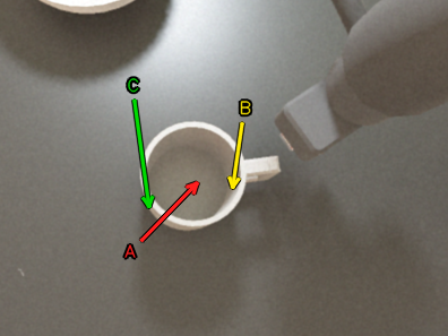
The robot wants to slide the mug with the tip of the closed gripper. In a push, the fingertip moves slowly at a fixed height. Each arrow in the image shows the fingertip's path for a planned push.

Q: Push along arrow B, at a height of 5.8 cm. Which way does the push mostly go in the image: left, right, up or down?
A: down

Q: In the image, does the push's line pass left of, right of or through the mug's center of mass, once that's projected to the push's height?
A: Right of it

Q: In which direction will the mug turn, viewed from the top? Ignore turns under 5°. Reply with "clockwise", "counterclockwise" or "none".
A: clockwise
